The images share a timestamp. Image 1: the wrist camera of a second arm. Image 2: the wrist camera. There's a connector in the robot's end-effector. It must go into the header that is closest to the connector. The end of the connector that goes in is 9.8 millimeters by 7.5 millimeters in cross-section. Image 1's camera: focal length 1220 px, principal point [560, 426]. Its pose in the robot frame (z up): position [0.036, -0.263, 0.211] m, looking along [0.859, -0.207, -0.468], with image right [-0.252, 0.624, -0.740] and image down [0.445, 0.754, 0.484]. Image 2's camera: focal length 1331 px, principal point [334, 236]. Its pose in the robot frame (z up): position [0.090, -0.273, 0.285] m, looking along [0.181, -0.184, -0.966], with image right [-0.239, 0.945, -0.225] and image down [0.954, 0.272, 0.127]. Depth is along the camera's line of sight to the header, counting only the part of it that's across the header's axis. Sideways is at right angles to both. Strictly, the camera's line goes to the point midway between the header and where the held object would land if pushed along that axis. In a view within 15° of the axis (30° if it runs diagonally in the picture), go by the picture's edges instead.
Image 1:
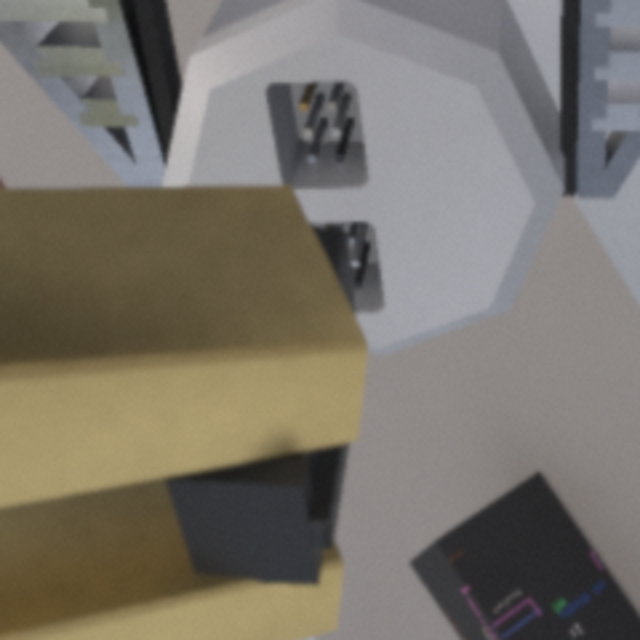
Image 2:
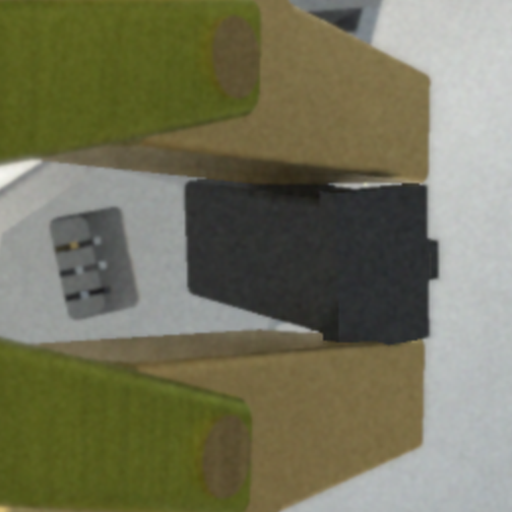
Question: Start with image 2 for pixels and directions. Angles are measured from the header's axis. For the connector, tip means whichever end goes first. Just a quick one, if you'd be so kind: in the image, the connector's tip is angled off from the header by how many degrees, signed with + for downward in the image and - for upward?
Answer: -12°

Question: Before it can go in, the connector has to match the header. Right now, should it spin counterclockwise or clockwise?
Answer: counterclockwise

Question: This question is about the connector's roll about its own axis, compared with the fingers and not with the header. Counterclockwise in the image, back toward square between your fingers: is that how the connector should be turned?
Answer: No

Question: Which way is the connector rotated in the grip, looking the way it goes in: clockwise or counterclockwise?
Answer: counterclockwise

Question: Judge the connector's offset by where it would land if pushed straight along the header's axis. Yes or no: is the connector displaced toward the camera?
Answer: No

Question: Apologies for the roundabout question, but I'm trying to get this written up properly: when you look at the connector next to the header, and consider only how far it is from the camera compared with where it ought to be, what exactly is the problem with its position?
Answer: It's too far from the camera
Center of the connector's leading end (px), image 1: [302, 272]
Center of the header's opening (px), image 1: [318, 137]
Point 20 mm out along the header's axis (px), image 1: [277, 257]
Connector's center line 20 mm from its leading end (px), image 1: [255, 492]
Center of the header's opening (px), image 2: [96, 262]
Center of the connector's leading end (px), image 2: [223, 234]
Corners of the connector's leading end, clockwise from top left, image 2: [181, 180], [259, 174], [262, 285], [186, 295]
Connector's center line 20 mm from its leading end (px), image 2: [357, 262]
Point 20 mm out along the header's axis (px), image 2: [188, 243]
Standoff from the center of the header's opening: 22 mm
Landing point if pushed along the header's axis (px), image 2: [116, 257]
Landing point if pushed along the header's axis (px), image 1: [343, 135]
